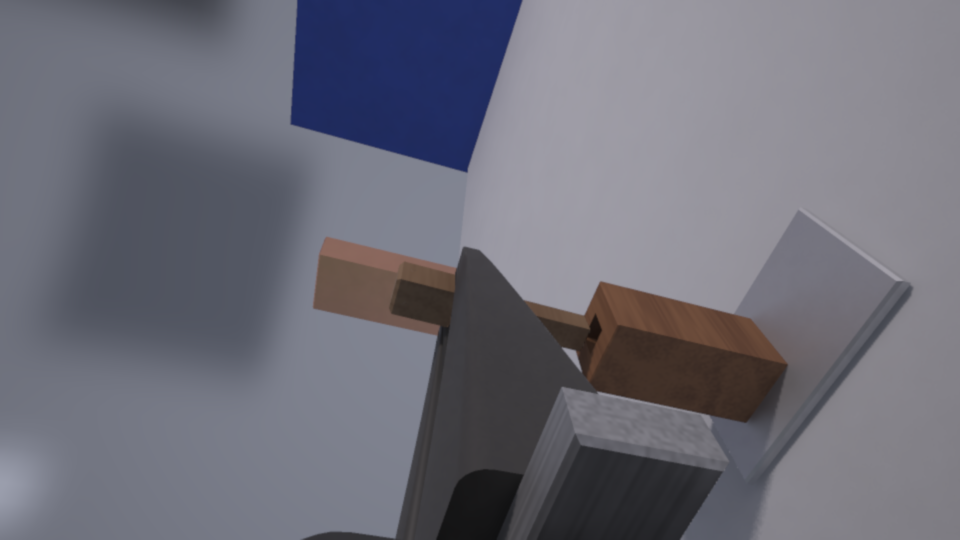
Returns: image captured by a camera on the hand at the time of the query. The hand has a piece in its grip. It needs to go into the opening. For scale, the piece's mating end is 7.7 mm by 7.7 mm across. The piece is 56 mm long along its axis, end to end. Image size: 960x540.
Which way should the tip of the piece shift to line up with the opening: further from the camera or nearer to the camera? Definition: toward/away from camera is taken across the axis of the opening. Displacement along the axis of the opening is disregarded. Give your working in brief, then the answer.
Leading end at (583, 333), opening at (593, 333)
Gap along the axis ≈ 2.2 mm
Pushed straight in, it lands at (590, 335)
Its miss has a component of 1.9 px further from the camera
Scale that way ≈ 1.34 px/mm
Offset = 1.9 / 1.34 = 1.4 mm
So: Nearer
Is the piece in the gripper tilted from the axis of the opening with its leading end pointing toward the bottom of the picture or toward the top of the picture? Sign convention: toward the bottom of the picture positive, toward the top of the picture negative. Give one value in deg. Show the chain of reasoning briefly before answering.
Leading end at (583, 333)
50 mm back along its center line: (414, 291)
If it were straight, that would be at (413, 294)
The difference has a component of 3.5 px toward the top of the picture
At about 3.68 px/mm, that's 3.5 / 3.68 = 1.0 mm
Its tail end leans asin(1.0 / 50) = 1° that way, so its leading end points toward the bottom of the picture
So: 1
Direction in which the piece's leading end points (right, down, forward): [0.95, 0.25, 0.18]
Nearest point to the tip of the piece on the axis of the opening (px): (585, 331)
